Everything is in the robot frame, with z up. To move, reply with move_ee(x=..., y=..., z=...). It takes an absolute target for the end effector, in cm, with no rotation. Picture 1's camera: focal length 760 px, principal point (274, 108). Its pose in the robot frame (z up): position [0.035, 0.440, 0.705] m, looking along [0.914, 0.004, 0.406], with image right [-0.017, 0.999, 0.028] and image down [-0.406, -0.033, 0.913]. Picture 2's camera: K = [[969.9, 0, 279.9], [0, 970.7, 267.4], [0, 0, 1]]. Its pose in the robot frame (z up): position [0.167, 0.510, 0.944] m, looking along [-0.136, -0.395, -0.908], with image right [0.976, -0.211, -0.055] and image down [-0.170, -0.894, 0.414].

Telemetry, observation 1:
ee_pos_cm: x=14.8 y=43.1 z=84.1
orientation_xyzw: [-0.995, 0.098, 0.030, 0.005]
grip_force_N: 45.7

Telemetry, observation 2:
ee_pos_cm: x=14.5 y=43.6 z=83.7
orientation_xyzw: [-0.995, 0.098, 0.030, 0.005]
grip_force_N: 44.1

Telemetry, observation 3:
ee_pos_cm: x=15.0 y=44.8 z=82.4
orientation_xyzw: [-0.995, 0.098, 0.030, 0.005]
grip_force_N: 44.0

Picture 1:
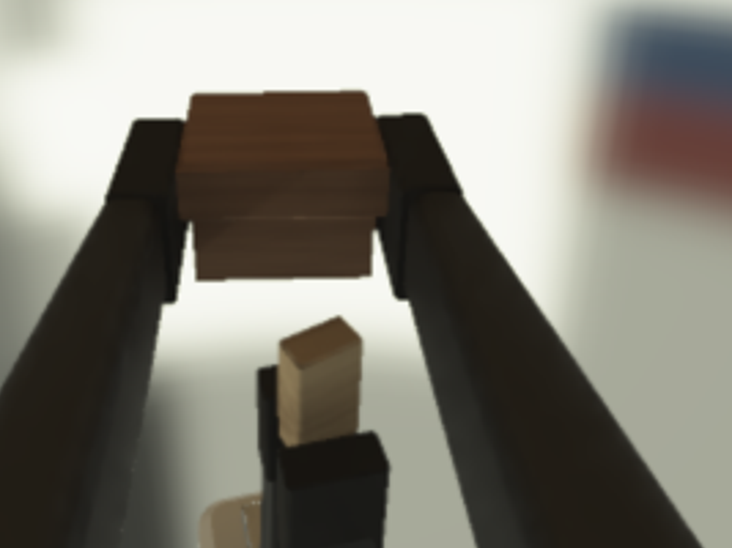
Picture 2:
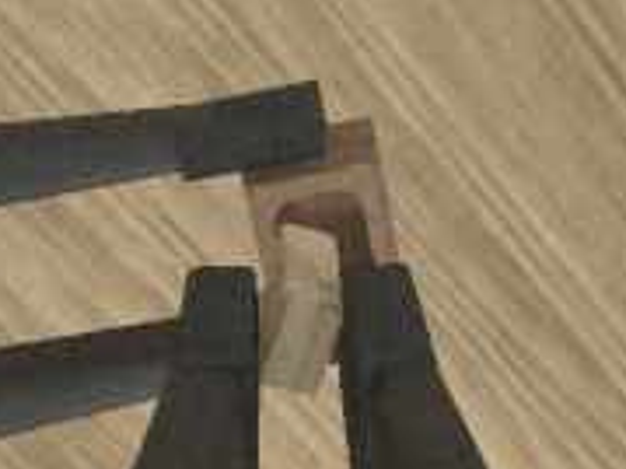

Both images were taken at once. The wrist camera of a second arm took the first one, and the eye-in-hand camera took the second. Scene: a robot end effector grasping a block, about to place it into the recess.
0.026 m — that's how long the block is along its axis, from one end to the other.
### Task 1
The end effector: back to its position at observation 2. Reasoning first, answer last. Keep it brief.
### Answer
Now at x=15.0 y=44.8 z=82.4
Move by x=-0.5 y=-1.2 z=1.3
x: 15.0 - 0.5 = 14.5
y: 44.8 - 1.2 = 43.6
z: 82.4 + 1.3 = 83.7
Answer: move_ee(x=14.5, y=43.6, z=83.7)

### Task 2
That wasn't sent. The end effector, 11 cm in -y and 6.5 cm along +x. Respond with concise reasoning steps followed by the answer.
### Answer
Now at x=15.0 y=44.8 z=82.4
Move by x=6.5 y=-11.0 z=0.0
x: 15.0 + 6.5 = 21.5
y: 44.8 - 11.0 = 33.8
z: 82.4 + 0.0 = 82.4
Answer: move_ee(x=21.5, y=33.8, z=82.4)

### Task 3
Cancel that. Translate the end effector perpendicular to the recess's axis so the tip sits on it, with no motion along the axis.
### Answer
move_ee(x=15.4, y=44.1, z=82.4)
